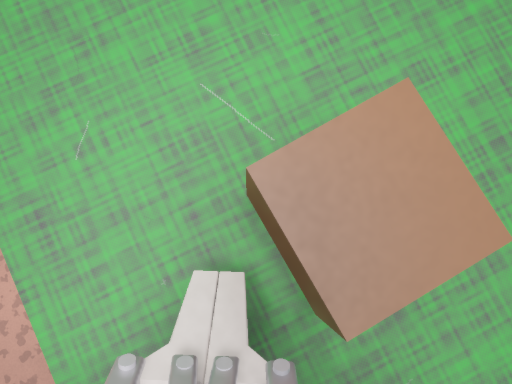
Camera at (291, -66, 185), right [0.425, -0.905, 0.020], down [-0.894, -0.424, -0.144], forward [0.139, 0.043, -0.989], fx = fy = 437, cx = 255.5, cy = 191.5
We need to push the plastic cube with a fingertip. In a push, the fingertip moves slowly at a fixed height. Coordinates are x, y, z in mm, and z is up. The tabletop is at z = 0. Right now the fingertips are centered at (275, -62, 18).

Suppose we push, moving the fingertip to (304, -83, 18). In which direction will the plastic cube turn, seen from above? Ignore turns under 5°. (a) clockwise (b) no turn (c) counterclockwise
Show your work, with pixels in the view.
The push goes from (218, 290) to (301, 243).
In the view, it goes mostly right.
The center of mass is at (355, 212). Projected to the push's height, it's at (348, 215).
The push's line passes through the center of mass.
Pushing right, through the center of mass, slides it with almost no turn.
Answer: b
